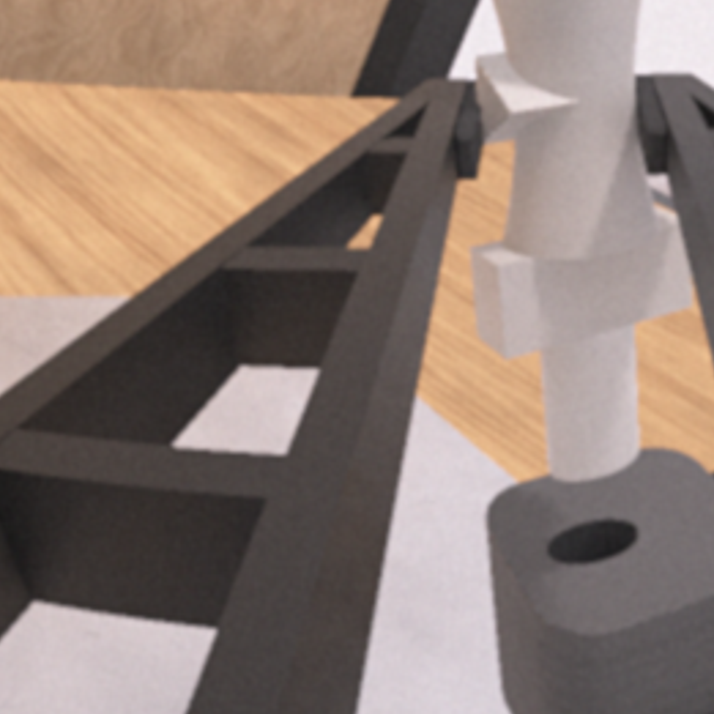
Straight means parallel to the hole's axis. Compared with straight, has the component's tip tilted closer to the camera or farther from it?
Closer to the camera.
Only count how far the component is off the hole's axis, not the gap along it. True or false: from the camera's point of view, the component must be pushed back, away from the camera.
True
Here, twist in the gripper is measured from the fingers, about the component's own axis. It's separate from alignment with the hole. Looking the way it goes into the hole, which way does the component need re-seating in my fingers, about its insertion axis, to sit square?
Clockwise
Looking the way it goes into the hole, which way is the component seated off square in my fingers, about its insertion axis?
Counterclockwise
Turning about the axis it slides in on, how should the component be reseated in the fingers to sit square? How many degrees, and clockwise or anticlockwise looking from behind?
29 degrees clockwise
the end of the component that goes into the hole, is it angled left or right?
right
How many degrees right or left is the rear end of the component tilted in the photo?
2° left.
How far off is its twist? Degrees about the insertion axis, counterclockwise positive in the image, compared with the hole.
+6
